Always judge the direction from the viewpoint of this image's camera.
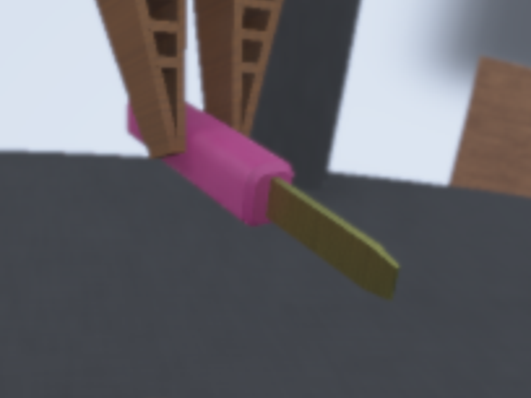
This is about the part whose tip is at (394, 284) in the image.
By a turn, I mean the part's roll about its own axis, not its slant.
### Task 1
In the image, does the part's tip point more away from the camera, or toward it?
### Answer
Toward
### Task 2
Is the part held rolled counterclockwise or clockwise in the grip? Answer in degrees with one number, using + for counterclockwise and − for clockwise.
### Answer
8
